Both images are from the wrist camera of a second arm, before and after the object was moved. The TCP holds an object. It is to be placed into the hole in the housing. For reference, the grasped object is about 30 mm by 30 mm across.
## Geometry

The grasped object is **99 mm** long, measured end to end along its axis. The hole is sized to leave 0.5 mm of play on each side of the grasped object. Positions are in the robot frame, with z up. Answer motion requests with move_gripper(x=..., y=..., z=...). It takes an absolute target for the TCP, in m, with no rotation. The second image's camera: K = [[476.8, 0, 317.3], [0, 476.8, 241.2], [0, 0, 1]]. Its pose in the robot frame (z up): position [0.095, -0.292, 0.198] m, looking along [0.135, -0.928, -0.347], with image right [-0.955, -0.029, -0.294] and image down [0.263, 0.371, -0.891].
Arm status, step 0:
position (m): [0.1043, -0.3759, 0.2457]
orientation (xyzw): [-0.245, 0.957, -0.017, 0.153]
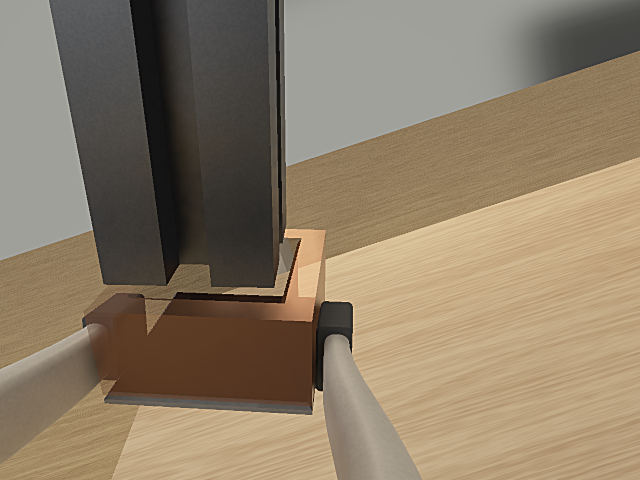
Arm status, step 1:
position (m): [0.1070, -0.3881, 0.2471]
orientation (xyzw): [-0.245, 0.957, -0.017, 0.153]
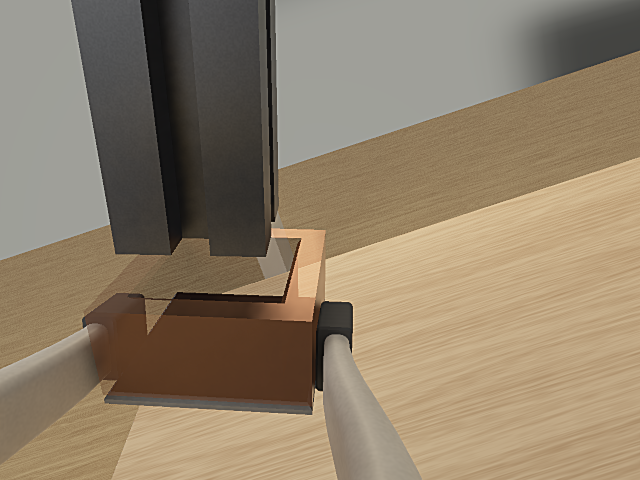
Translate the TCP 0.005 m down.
move_gripper(x=0.1070, y=-0.3881, z=0.2421)
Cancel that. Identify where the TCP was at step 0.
[0.1043, -0.3759, 0.2457]
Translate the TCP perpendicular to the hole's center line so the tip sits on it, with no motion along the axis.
move_gripper(x=0.1040, y=-0.3887, z=0.2462)
